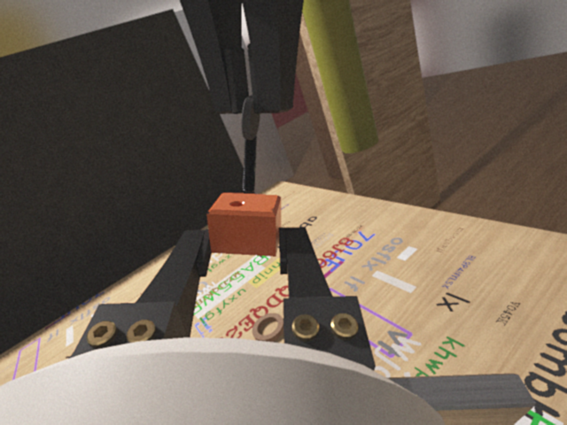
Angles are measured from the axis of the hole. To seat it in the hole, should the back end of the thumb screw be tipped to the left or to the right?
left
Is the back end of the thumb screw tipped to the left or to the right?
right
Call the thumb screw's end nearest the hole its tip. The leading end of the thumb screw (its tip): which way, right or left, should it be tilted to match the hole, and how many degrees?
Right, 4°
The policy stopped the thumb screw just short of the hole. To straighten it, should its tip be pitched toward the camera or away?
Its tip should be pitched toward the camera.
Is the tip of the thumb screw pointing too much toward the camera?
No
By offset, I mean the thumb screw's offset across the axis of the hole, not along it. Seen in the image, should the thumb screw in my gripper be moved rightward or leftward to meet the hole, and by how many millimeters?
Leftward, 4 mm
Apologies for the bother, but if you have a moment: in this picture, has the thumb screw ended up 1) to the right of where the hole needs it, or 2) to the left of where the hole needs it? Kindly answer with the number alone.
1
